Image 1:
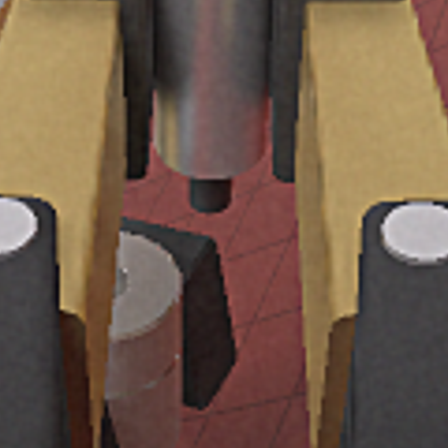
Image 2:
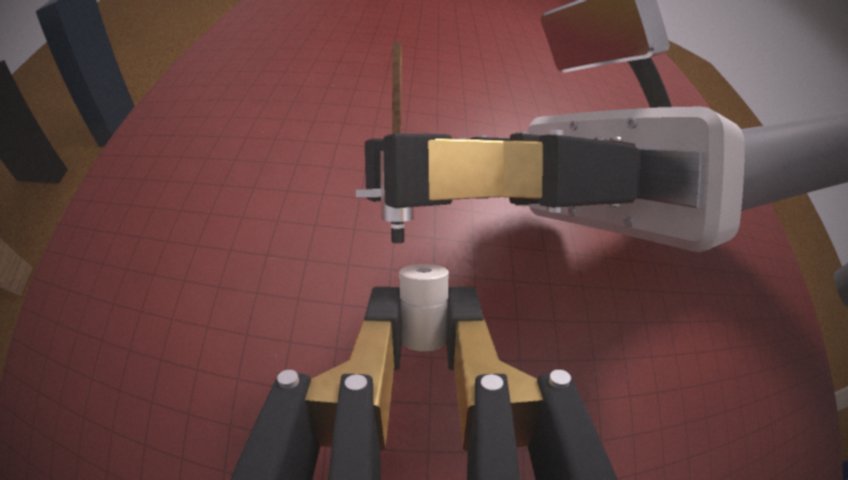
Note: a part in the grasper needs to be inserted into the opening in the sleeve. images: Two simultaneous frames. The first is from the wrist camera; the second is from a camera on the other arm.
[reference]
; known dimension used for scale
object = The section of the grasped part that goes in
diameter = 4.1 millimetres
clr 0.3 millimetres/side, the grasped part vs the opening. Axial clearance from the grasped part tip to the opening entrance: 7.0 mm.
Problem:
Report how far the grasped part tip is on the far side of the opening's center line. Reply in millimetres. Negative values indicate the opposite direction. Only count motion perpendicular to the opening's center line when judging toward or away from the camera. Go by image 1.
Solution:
3.9

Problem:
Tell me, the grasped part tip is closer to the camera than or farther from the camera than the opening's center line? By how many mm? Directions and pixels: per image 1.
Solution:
3.9 mm farther

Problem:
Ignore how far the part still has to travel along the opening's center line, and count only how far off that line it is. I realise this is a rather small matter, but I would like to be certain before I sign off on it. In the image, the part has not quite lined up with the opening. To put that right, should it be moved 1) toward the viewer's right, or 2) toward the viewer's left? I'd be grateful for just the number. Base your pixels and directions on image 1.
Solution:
2
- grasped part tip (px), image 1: (209, 199)
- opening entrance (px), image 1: (104, 281)
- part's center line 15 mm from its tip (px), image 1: (211, 76)
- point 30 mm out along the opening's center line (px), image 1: (91, 30)
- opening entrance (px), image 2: (424, 270)
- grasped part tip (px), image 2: (397, 242)
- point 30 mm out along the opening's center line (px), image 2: (424, 167)
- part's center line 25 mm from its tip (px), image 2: (396, 161)
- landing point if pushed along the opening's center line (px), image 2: (398, 263)
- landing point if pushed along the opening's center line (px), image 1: (209, 250)
